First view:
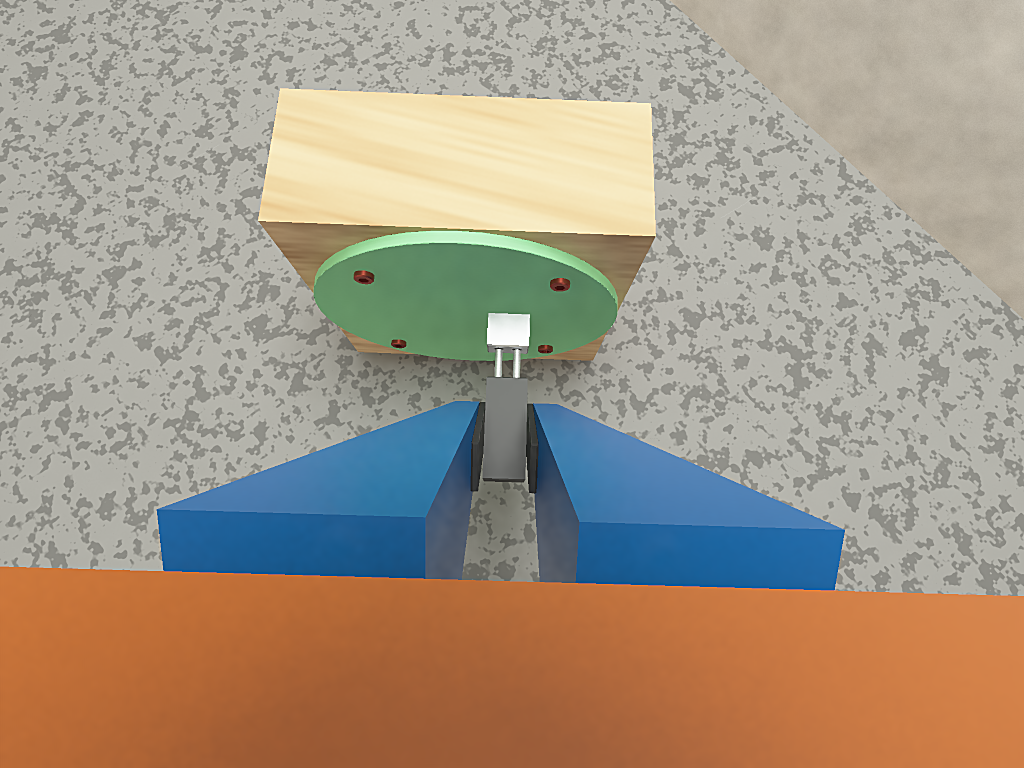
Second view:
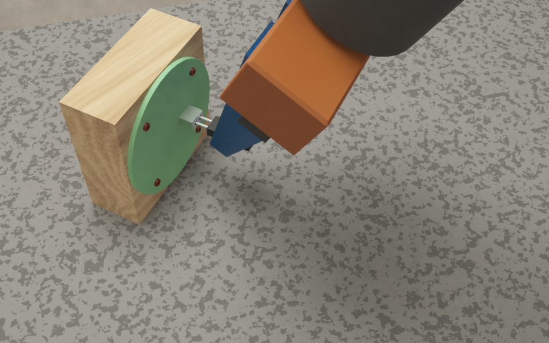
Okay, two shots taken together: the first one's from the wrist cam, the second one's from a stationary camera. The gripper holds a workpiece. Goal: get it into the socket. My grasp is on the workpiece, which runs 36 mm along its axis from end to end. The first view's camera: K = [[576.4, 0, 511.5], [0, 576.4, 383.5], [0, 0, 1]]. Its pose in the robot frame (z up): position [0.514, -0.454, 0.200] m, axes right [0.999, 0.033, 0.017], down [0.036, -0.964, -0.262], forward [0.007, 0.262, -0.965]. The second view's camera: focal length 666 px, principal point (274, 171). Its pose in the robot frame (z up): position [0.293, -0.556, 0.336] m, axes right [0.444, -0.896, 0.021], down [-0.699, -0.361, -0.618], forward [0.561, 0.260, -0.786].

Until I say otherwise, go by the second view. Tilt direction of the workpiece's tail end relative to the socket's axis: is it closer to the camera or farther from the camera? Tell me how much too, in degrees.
0°
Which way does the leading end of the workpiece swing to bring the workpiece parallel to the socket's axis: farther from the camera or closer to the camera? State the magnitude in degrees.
0°
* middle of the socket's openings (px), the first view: (507, 349)
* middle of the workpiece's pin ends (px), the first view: (508, 350)
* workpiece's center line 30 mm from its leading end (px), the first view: (504, 457)
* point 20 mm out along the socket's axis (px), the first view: (505, 419)
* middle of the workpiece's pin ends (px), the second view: (198, 120)
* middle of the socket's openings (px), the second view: (198, 120)
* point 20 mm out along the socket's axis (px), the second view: (228, 132)
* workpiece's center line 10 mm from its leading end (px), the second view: (213, 126)
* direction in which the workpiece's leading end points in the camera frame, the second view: [-0.90, -0.36, 0.26]
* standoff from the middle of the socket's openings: 0.2 mm
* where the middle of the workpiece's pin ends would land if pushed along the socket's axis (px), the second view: (198, 120)
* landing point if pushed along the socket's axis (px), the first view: (508, 349)
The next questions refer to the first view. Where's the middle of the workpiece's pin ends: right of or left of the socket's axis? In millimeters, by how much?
right, 0.1 mm
